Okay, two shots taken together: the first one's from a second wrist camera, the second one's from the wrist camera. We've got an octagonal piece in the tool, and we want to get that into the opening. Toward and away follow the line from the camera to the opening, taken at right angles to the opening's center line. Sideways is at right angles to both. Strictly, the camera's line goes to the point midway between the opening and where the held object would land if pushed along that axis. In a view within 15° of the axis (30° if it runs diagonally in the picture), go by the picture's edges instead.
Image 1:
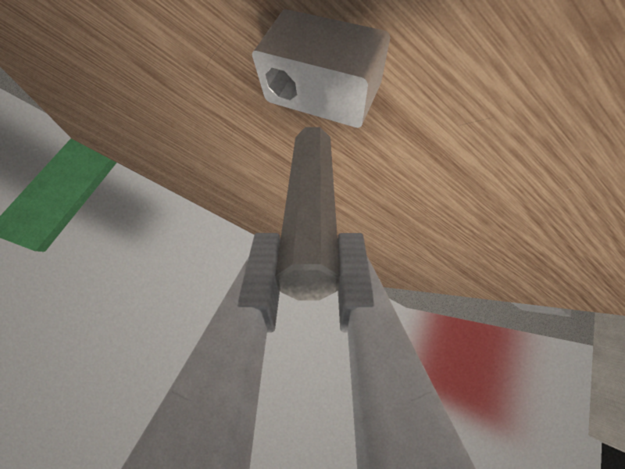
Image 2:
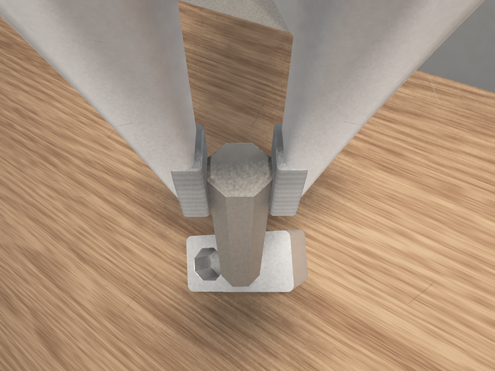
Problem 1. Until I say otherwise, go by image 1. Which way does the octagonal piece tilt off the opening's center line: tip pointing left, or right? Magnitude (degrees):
7° left

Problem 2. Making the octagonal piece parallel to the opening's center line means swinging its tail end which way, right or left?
Left

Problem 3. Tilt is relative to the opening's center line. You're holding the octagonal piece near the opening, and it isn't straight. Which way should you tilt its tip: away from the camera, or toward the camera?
toward

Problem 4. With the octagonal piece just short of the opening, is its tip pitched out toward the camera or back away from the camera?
Back away from the camera

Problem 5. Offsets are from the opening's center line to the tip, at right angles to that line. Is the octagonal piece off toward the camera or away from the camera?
toward the camera

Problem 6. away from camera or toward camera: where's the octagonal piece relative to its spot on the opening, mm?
toward camera, 19.3 mm

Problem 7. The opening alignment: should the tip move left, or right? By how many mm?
33.6 mm left

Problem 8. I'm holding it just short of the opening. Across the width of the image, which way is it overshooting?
To the right.
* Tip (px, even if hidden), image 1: (313, 143)
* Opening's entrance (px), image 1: (281, 85)
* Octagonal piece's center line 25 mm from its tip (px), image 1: (312, 165)
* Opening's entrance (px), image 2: (208, 264)
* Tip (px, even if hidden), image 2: (240, 268)
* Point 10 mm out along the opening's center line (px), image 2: (201, 265)
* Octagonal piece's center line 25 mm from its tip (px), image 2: (240, 251)
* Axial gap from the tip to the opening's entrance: 36.2 mm
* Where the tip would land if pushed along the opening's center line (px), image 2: (262, 261)
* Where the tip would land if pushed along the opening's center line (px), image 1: (335, 99)

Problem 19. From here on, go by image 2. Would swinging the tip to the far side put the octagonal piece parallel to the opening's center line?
No

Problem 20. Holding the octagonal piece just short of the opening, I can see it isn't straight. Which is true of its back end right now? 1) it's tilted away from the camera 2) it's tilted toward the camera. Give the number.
2
